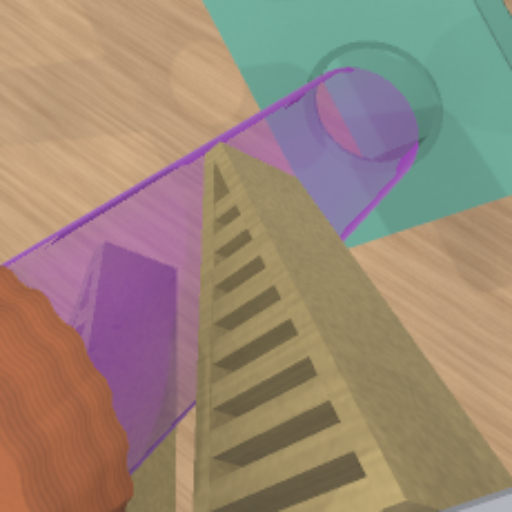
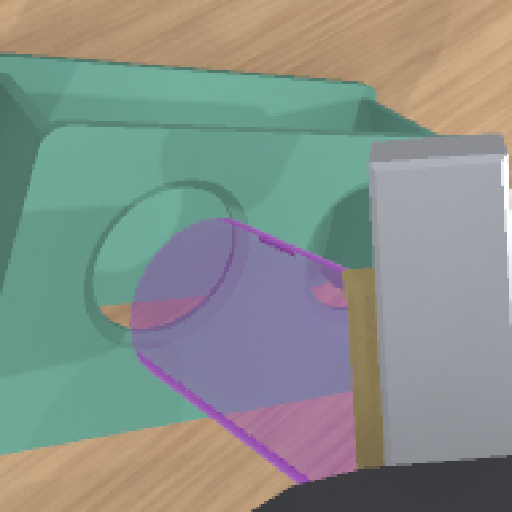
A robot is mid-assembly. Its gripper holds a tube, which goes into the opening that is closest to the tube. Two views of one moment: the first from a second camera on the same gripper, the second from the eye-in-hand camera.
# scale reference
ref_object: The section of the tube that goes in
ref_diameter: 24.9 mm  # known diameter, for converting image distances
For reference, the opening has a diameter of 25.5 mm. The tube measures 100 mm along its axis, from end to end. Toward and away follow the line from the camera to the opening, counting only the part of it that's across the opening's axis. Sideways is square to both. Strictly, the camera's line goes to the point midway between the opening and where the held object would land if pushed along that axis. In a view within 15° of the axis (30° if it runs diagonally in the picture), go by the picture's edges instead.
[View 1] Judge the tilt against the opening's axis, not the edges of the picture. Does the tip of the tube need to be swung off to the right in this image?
No.

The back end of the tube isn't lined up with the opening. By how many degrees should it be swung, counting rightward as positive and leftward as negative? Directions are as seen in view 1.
+10°

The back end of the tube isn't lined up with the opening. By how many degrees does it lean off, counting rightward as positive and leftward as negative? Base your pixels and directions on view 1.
-10°
